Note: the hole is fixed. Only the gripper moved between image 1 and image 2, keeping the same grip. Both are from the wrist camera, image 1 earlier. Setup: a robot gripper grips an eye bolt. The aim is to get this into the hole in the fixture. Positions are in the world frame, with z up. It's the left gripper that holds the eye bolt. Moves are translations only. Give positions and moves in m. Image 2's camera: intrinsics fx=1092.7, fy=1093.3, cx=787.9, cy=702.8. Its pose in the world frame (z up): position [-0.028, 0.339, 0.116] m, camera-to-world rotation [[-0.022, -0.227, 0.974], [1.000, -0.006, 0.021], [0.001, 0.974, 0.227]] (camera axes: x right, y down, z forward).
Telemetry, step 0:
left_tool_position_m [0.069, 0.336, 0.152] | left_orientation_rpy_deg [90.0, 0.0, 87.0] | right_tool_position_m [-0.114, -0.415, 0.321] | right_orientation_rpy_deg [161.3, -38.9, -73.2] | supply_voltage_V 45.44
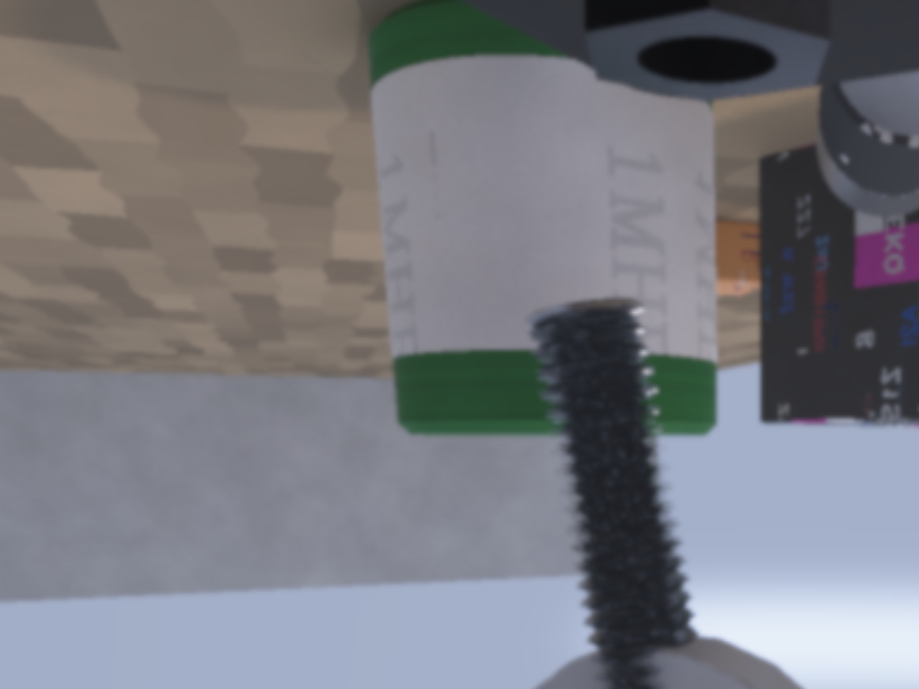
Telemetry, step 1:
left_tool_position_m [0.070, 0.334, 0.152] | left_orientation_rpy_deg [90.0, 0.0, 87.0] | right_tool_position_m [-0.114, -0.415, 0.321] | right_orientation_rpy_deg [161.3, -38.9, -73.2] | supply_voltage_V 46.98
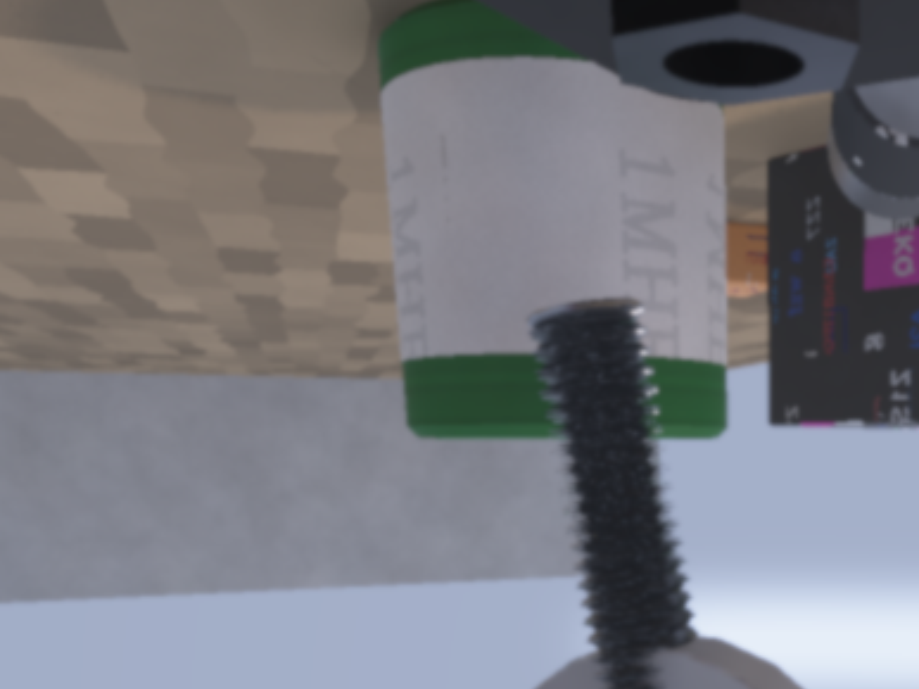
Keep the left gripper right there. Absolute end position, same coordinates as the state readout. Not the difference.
[0.070, 0.334, 0.152]
